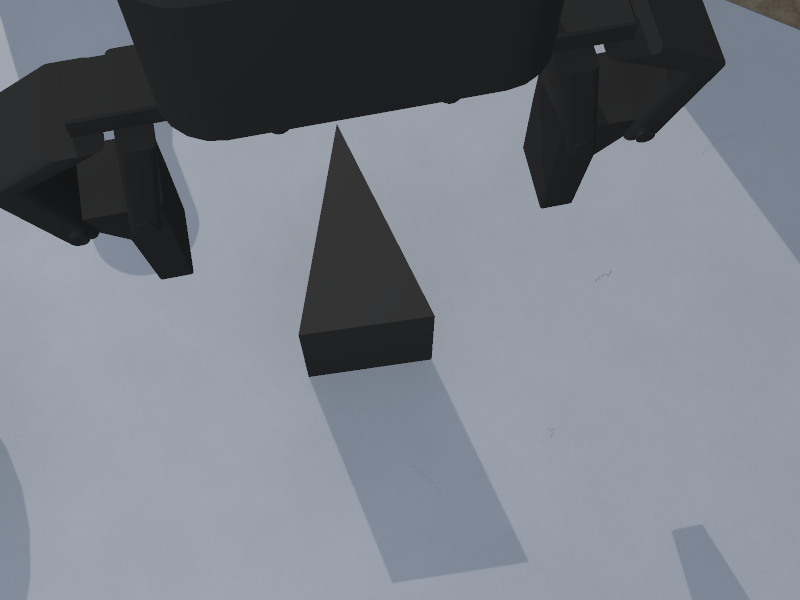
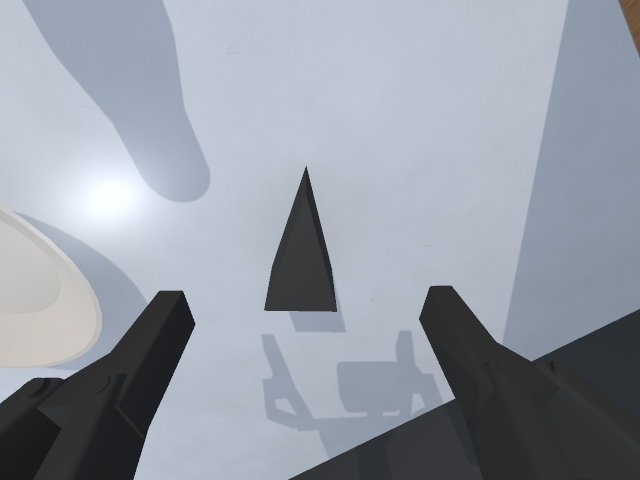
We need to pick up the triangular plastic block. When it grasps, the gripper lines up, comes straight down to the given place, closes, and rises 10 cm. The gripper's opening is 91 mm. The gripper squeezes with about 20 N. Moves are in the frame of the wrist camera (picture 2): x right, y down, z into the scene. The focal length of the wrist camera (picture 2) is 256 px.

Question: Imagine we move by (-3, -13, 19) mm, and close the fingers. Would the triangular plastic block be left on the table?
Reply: No.
